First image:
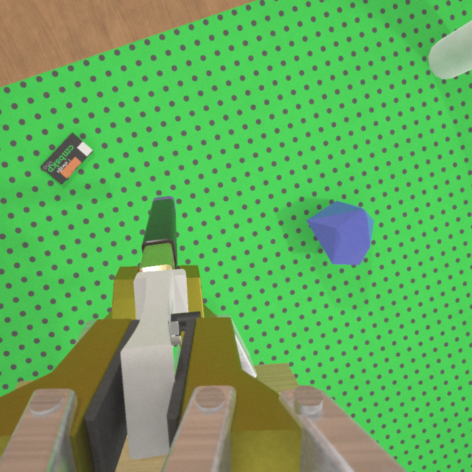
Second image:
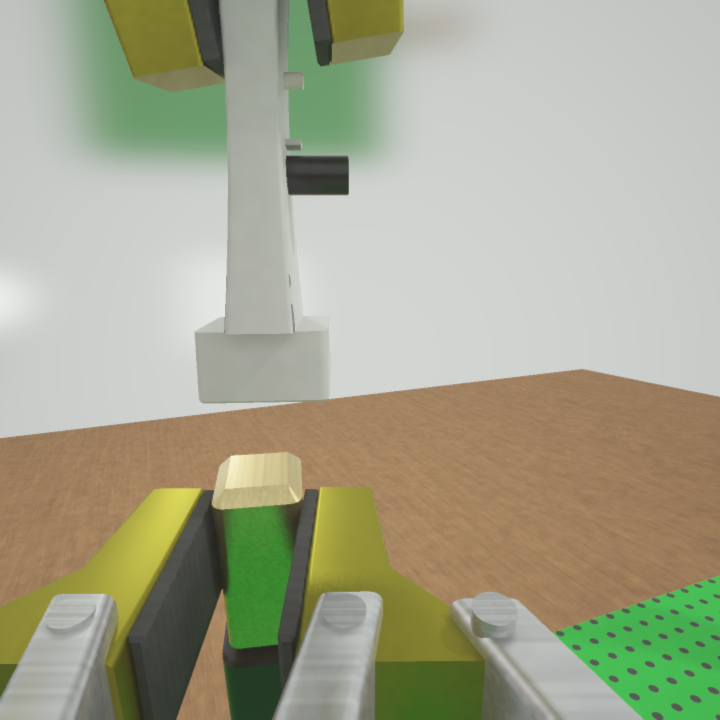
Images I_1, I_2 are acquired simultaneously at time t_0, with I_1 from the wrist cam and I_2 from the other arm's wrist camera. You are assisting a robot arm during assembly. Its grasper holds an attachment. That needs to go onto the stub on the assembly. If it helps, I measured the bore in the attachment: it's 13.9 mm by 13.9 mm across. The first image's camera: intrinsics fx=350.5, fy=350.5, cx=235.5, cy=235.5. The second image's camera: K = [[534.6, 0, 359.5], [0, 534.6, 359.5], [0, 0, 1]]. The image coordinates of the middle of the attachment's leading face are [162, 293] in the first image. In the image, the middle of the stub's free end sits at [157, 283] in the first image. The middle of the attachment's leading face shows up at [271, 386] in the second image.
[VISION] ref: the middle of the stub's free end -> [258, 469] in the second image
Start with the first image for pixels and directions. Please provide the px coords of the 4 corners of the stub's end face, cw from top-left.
[143, 274], [167, 270], [170, 291], [147, 295]
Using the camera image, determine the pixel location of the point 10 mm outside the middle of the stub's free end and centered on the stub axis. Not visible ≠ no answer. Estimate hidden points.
[155, 294]
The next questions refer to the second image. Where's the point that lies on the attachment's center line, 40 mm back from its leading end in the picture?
[259, 90]
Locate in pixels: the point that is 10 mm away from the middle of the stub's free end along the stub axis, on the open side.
[253, 410]
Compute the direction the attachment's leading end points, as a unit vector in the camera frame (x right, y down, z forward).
[0.01, 0.98, 0.20]
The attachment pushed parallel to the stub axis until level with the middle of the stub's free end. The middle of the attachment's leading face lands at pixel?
[276, 462]
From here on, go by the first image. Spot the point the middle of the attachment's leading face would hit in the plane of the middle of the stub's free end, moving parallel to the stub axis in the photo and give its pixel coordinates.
[163, 278]
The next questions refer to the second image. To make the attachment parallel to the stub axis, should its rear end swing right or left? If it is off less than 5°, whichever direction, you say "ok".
ok
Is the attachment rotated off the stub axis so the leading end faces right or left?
left
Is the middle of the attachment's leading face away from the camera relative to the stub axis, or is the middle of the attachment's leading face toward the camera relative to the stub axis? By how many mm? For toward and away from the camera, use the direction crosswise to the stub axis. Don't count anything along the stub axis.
away, 1 mm
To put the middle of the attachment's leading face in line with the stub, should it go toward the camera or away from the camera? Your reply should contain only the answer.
toward
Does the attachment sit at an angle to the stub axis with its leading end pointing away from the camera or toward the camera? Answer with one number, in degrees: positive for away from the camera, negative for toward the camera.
-10
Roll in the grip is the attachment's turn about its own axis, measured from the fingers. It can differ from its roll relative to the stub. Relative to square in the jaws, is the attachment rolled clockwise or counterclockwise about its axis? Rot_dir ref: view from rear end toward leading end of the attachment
counterclockwise
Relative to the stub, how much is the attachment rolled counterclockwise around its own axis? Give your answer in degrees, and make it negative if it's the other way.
-4
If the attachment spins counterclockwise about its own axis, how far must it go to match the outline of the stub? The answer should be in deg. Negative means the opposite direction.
4
